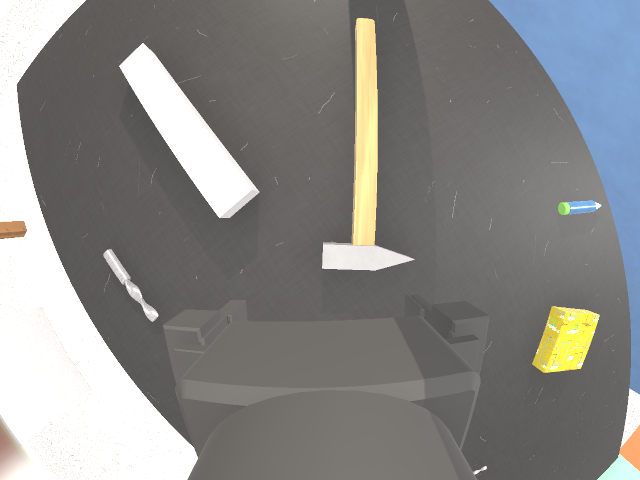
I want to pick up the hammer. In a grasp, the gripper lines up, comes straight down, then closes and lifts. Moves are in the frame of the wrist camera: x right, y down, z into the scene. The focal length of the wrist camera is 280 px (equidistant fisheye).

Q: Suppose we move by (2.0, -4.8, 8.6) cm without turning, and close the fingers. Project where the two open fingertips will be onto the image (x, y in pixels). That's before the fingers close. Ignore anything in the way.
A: (296, 234) and (398, 231)

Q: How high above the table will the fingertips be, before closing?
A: 2.1 cm

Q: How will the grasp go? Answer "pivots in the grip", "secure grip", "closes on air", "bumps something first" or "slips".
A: closes on air
